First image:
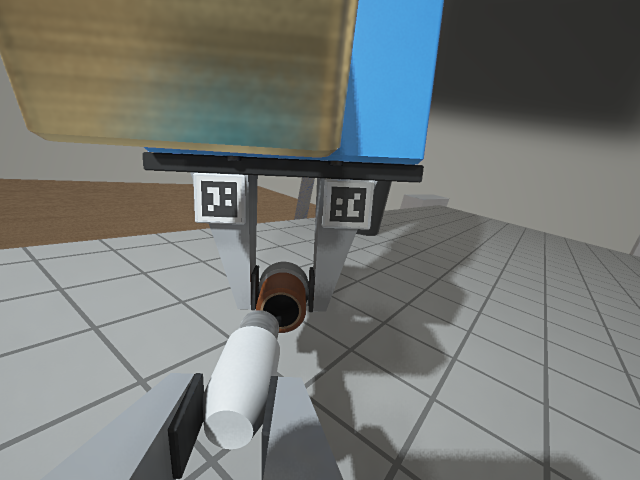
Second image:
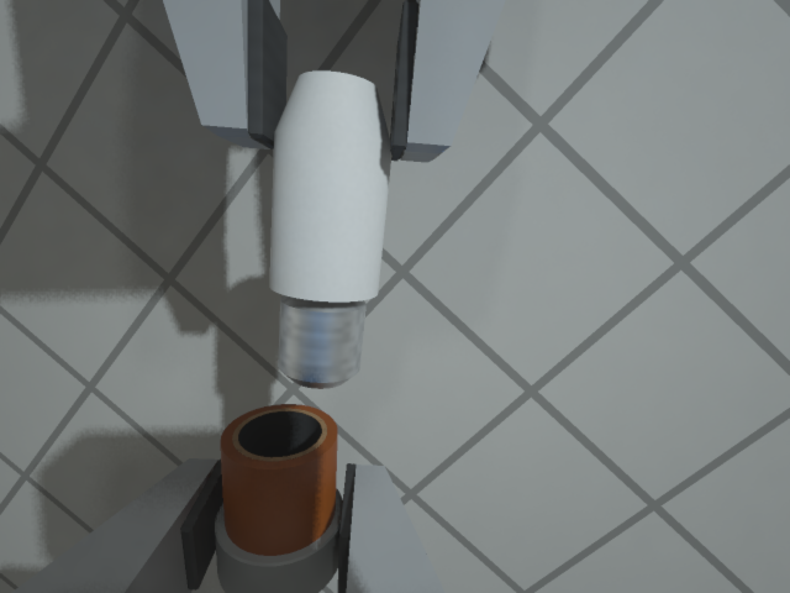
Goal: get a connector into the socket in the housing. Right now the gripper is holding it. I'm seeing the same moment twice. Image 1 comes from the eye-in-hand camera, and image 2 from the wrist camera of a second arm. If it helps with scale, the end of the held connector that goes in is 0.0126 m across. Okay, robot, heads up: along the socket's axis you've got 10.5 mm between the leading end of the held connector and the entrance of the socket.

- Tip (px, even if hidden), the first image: [261, 324]
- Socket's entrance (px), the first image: [281, 311]
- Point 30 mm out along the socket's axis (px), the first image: [274, 364]
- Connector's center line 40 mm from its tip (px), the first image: [230, 425]
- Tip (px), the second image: [319, 375]
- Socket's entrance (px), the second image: [281, 432]
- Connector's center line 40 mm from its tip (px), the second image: [337, 95]
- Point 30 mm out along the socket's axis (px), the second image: [279, 248]
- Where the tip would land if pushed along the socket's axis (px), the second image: [318, 435]
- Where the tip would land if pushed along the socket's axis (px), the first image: [264, 309]
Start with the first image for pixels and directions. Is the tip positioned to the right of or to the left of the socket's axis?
Left
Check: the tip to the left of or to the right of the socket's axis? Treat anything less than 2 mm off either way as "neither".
Left
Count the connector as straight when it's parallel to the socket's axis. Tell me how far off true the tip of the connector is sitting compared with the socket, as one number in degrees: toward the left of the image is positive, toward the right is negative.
-3°
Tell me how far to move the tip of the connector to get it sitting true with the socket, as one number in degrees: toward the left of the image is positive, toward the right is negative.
3°
